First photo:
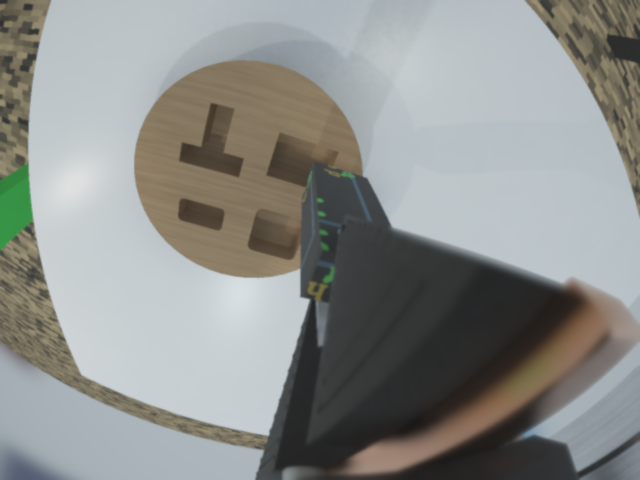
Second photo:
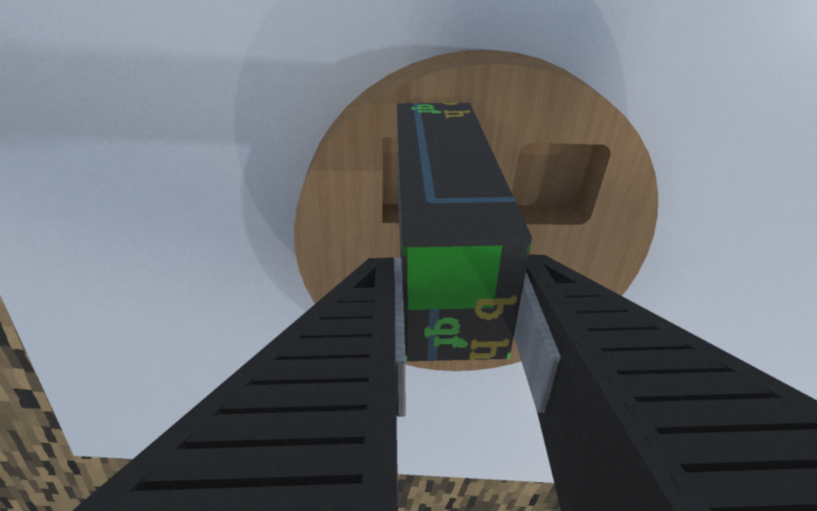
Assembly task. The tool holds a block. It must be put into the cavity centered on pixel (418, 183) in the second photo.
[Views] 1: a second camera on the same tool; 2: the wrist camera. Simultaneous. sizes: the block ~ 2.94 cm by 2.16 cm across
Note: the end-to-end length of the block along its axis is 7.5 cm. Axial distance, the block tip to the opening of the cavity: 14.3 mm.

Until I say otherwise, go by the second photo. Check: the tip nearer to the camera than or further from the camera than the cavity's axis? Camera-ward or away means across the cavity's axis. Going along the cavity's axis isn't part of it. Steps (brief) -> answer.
The second photo: tip at [431, 148], cavity at [418, 183]
The first photo: tip at [334, 187], cavity at [301, 163]
Let g be the gap along the axis, d the offset away from the second photo's camera, and s the offset to the right in the second photo
s ≈ 6.1 mm
In the second photo it looks -10.2 mm out along the axis: 0.45 g + 0.89 d - 0.04 s = -10.2
In the first photo it looks 17.7 mm across the axis (right is positive): -1.0 d - 0.09 s = 17.7
Solving: g = 14.0 mm, d = -18.2 mm
So: Nearer
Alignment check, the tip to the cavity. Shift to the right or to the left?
Left
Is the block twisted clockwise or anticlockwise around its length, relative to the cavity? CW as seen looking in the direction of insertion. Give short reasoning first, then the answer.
Across its tip, its midline runs from [400, 149] to [462, 148]
Matched to the cavity, that would run from [400, 148] to [462, 149]
So it's rolled about 2° anticlockwise
So: Anticlockwise
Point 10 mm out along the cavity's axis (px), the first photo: [301, 169]
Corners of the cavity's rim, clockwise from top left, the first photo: [279, 132], [338, 152], [322, 192], [265, 175]
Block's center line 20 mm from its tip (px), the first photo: [338, 203]
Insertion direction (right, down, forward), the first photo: [-0.03, -0.58, 0.81]
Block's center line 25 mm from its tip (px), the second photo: [438, 184]
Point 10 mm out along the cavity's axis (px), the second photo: [420, 196]
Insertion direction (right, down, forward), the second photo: [-0.03, -0.58, 0.81]
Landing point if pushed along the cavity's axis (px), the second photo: [428, 132]
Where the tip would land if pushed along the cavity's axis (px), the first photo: [332, 177]
